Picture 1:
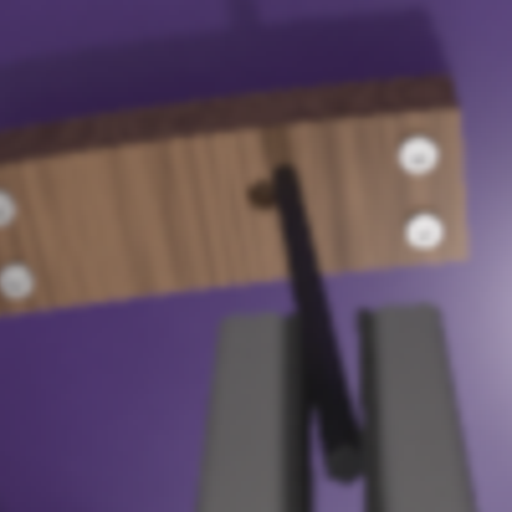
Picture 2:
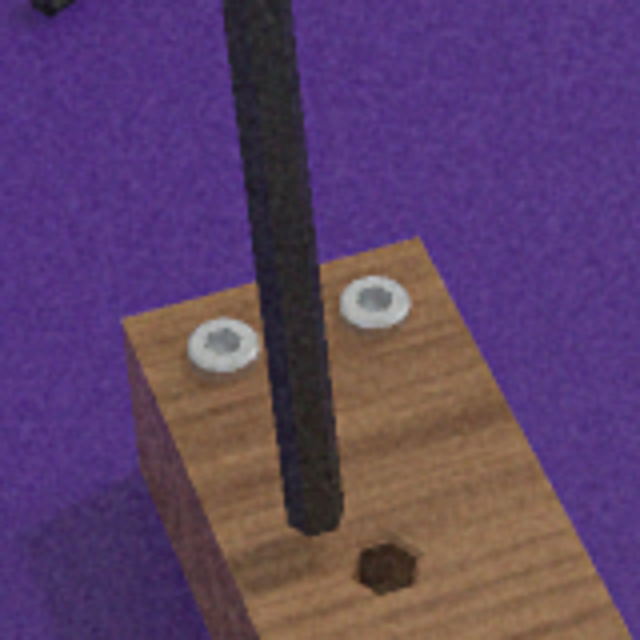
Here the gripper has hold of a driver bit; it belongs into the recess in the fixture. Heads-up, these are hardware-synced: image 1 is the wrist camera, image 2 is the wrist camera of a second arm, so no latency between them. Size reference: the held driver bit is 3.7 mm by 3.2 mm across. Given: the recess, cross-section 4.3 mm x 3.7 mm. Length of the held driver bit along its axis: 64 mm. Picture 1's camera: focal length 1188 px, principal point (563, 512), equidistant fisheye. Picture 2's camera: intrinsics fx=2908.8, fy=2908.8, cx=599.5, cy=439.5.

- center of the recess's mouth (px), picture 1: (263, 195)
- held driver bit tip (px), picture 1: (285, 175)
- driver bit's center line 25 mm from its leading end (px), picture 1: (301, 258)
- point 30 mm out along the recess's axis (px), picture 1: (244, 307)
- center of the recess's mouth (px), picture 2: (385, 564)
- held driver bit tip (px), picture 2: (316, 519)
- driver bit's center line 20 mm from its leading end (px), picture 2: (287, 269)
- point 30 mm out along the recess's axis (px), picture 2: (378, 223)
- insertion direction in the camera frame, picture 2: [-0.04, 0.64, 0.77]
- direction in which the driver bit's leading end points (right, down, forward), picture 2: [0.01, 0.72, 0.69]
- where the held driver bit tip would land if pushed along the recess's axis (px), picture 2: (317, 541)
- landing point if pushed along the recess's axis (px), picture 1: (286, 168)
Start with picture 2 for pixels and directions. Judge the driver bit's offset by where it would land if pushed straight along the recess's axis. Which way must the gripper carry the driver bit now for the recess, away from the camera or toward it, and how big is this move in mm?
Toward the camera, 2.0 mm.
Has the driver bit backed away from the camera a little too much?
Yes
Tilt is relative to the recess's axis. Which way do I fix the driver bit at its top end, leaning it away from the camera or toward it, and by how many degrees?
Toward the camera, 7°
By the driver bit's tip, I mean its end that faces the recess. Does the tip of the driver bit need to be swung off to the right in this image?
No.
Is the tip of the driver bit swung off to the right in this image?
Yes.
